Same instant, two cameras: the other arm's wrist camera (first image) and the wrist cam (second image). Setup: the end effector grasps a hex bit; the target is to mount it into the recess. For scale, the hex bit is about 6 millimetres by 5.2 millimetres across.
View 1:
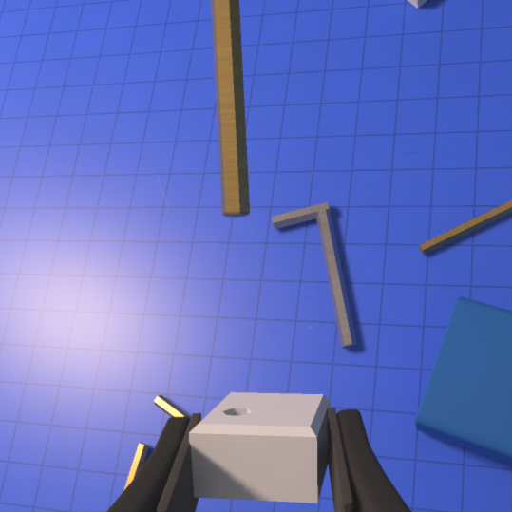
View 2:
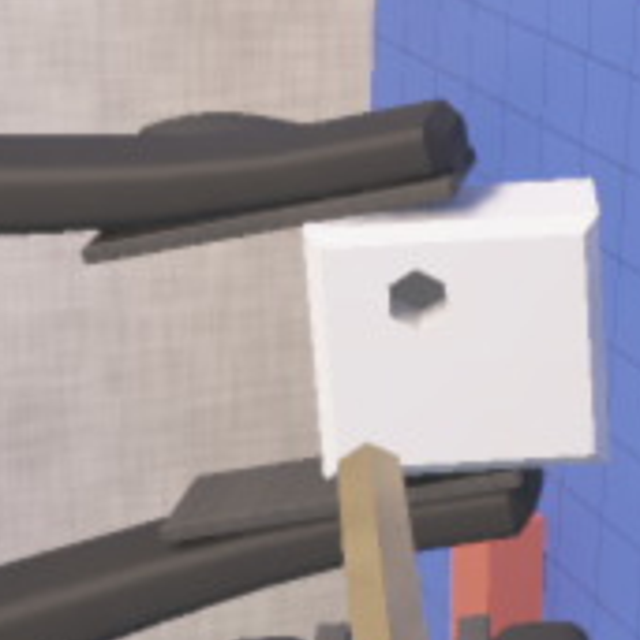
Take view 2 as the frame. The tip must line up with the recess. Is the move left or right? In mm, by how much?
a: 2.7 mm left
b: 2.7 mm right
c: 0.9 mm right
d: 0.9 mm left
b

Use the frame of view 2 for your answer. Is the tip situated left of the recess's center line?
yes

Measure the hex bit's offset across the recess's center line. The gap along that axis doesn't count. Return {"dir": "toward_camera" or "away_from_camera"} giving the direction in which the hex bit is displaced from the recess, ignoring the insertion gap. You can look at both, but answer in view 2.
{"dir": "away_from_camera"}

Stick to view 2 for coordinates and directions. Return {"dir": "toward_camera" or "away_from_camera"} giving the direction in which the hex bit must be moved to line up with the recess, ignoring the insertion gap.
{"dir": "toward_camera"}

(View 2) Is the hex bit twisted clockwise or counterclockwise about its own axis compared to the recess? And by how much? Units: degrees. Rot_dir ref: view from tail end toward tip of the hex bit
0.0 deg

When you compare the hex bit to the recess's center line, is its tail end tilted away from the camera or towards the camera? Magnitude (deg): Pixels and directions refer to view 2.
towards, 3.2 deg
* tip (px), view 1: (236, 215)
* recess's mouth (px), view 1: (237, 411)
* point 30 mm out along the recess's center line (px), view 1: (232, 279)
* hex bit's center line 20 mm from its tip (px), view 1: (231, 117)
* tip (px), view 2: (369, 473)
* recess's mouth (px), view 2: (417, 300)
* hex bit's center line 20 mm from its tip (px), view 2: (378, 556)
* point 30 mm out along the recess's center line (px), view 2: (409, 396)
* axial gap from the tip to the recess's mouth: 43.5 mm
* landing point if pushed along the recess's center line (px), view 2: (388, 320)
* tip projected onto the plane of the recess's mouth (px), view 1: (242, 415)
